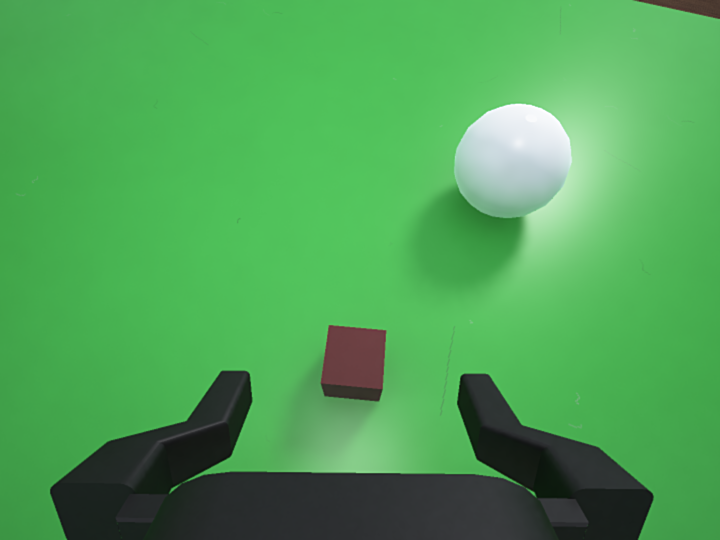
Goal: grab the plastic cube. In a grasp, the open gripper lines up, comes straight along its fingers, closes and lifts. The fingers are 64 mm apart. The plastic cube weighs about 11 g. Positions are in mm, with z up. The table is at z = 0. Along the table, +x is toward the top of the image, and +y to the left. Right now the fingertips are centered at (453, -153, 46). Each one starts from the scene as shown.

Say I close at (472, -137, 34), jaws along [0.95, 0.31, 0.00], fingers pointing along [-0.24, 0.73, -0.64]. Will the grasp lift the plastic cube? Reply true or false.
false

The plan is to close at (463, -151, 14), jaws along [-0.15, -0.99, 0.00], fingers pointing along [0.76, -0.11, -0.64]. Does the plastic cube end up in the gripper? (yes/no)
yes

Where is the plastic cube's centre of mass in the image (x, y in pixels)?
(354, 364)

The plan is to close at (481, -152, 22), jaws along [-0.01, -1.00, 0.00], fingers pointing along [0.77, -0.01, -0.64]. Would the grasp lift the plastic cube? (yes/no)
yes

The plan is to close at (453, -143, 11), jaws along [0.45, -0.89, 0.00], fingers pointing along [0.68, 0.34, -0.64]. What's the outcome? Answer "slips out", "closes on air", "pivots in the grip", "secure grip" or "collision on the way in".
slips out

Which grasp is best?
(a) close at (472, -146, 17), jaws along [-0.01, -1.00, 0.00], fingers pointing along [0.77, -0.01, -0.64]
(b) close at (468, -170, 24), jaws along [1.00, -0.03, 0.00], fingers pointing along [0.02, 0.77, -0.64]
(a)

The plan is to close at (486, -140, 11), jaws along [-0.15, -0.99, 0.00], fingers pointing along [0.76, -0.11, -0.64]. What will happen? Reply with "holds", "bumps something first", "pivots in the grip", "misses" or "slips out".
holds

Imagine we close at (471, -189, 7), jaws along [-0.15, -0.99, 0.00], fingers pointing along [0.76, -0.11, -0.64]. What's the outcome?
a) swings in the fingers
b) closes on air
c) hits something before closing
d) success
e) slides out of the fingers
c

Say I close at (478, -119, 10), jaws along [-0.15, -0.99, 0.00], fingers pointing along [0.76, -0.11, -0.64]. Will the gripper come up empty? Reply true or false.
true

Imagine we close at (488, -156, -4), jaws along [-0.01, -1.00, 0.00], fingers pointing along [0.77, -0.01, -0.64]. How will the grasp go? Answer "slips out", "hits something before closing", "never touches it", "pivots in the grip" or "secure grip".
hits something before closing
